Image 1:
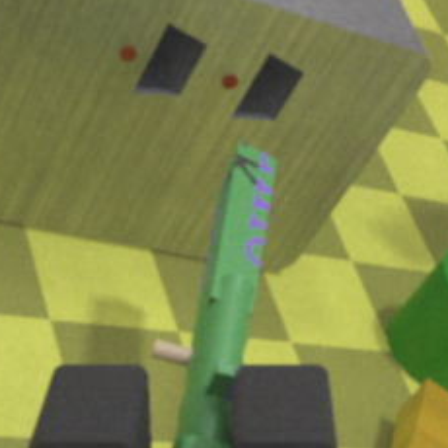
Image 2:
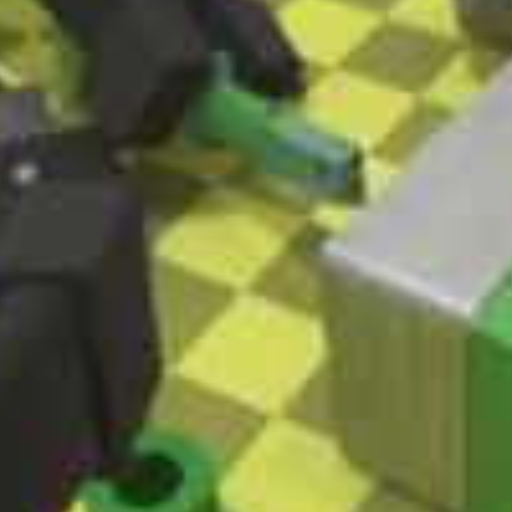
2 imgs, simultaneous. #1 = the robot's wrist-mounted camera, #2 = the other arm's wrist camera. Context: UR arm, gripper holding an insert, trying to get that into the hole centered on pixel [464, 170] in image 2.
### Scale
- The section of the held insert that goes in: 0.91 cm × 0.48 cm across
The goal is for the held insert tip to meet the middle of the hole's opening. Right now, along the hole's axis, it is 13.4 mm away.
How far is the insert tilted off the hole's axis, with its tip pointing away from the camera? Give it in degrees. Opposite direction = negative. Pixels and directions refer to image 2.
-21
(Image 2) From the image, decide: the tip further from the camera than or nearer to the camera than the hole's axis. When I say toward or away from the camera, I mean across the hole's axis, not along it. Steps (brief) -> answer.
Image 2: tip at (351, 181), hole at (464, 170)
Image 1: tip at (248, 171), hole at (171, 64)
Let g be the gap along the axis, d the offset away from image 2's camera, and s the offset downward in image 2
s ≈ 7.5 mm
In image 2 it looks 13.9 mm out along the axis: 0.91 g - 0.41 d + 0.01 s = 13.9
In image 1 it looks 4.9 mm across the axis (right is positive): -0.99 d + 0.14 s = 4.9
Solving: g = 13.4 mm, d = -3.9 mm
Answer: nearer
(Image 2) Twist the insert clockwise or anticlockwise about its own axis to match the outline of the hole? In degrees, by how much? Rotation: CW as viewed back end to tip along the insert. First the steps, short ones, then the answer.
Across its tip, its midline runs from (349, 153) to (352, 209)
Matched to the hole, that would run from (344, 155) to (358, 207)
So it's rolled about 13° anticlockwise
Answer: 13° clockwise
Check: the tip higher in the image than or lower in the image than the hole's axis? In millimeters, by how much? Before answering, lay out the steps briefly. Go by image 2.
Tip at (351, 181), hole at (464, 170)
Gap along the axis ≈ 13.4 mm
Pushed straight in, it lands at (432, 216)
Its miss has a component of 55.4 px toward the bottom of the picture
Scale that way ≈ 7.38 px/mm
Offset = 55.4 / 7.38 = 7.5 mm
Answer: 7.5 mm lower
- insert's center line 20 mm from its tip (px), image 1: (224, 310)
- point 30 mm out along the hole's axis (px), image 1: (228, 249)
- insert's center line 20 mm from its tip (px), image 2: (272, 139)
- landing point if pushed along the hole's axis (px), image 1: (223, 95)
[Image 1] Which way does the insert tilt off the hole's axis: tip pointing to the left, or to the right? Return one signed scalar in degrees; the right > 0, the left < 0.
21
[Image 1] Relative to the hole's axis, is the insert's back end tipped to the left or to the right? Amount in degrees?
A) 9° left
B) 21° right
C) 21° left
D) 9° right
C
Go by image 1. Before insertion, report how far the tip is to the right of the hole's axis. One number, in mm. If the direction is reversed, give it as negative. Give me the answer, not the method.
4.8
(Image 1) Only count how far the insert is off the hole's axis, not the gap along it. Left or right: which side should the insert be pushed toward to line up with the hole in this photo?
left
